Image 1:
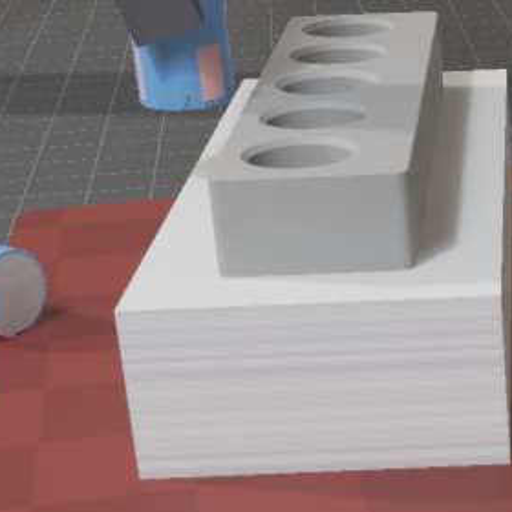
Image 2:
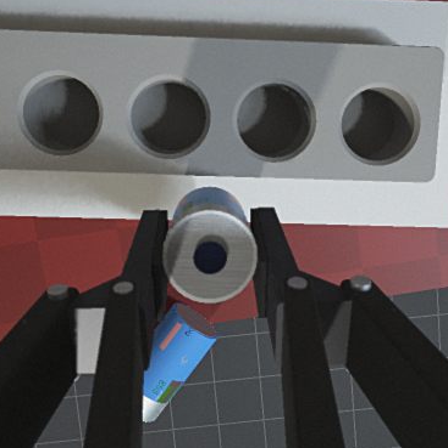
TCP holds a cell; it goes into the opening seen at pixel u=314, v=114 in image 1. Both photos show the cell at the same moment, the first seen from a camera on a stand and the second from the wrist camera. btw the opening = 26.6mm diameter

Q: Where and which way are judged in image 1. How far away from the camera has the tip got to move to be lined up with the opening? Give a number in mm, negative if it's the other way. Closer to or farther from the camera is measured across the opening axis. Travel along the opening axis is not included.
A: -27.4
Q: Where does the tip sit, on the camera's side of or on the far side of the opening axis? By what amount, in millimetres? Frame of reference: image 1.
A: 27.4 mm to the far side
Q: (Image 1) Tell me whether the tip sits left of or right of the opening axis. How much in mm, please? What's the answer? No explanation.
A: 33.5 mm left
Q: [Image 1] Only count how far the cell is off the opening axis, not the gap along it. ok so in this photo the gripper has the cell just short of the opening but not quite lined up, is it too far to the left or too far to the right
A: too far to the left
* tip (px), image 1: (187, 99)
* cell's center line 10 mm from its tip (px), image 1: (183, 63)
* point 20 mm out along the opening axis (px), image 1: (307, 39)
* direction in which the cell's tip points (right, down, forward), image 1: [0.03, 0.90, 0.44]
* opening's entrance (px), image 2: (274, 120)
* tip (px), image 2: (209, 222)
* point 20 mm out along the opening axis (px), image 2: (282, 121)
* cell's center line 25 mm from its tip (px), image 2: (209, 237)
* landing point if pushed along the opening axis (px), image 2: (209, 221)
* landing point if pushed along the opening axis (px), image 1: (188, 100)
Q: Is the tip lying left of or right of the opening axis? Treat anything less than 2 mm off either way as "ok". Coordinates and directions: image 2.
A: left
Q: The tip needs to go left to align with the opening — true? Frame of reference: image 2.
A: no
